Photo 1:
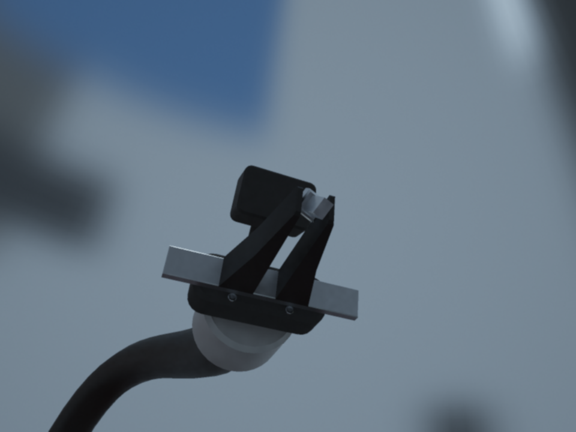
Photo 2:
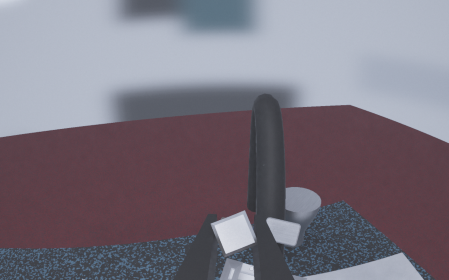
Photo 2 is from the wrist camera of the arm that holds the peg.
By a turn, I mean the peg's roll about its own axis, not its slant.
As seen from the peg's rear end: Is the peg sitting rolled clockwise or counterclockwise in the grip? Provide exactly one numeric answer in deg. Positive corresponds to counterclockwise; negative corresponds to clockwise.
+22.9
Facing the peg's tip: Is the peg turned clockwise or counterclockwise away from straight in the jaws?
Clockwise
